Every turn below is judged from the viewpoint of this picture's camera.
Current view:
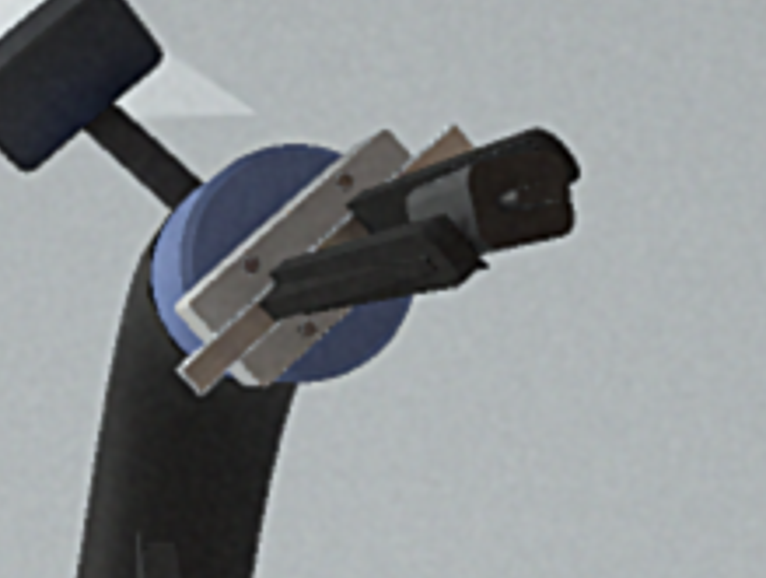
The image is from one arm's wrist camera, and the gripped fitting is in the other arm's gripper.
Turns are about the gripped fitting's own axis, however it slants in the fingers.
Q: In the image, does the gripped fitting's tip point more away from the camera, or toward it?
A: toward
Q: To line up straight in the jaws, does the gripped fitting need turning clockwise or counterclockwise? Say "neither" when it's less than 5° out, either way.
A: counterclockwise
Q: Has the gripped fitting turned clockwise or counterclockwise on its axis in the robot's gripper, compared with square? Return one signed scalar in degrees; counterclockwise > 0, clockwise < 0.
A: -28.9
